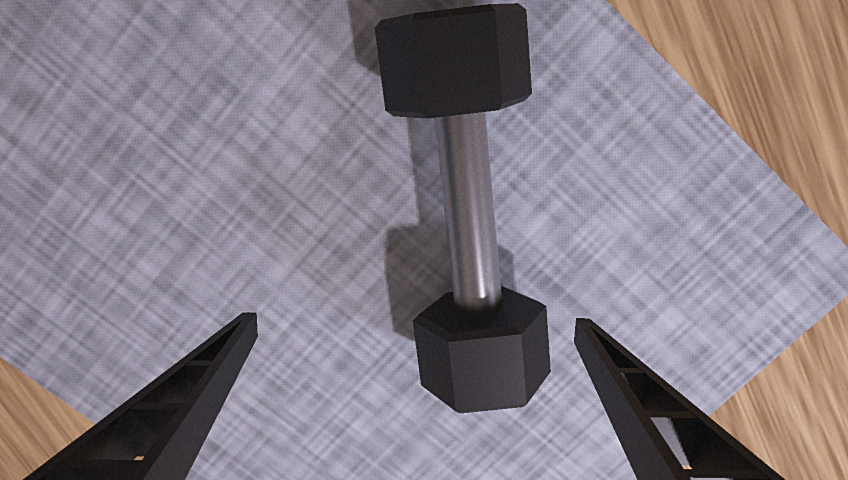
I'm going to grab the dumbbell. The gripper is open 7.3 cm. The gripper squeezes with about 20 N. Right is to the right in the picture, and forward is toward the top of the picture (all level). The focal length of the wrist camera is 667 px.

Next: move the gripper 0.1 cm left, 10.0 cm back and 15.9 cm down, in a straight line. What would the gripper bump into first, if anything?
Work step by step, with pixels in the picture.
Path of the gripper's tip: [416, 327] to [416, 381]
Height above the table: 20.2 cm to 4.3 cm
After 17.0 cm, a finger hits the dumbbell at [499, 386].
Answer: The dumbbell
